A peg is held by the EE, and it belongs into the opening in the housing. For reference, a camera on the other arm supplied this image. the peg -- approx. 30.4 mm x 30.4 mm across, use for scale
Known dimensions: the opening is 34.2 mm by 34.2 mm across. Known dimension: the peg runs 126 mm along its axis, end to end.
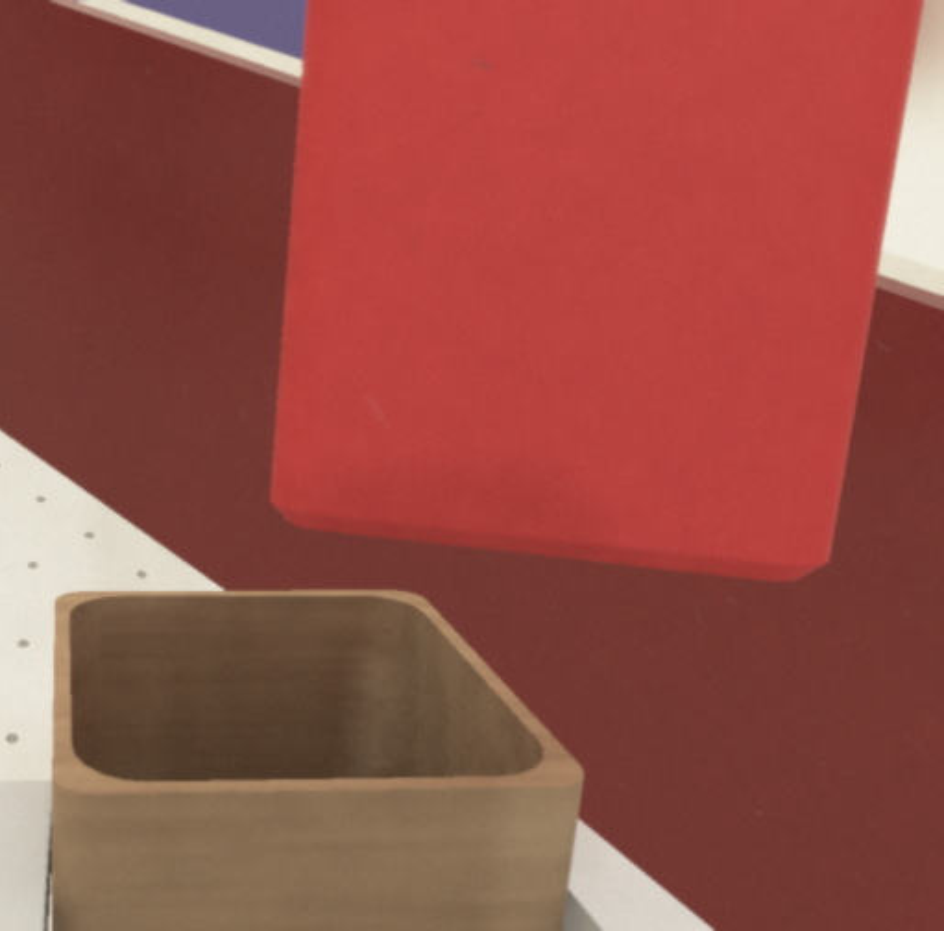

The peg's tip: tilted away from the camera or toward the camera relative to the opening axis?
toward

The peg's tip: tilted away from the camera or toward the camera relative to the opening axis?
toward

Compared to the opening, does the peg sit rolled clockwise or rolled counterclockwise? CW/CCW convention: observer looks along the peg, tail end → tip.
clockwise

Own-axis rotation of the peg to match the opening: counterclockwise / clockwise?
counterclockwise

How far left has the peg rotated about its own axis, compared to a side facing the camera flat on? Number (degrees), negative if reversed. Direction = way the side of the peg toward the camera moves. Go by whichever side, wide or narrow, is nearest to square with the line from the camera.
-4.5

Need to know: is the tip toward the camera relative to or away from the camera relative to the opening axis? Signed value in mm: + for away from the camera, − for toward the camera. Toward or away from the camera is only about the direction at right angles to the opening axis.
-7

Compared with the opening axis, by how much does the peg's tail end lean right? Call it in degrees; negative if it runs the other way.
0.5
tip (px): (513, 507)
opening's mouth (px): (274, 669)
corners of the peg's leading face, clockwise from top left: (331, 458), (691, 492), (809, 585), (283, 526)
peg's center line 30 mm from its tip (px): (565, 54)
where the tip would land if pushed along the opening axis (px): (487, 736)
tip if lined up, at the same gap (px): (286, 465)
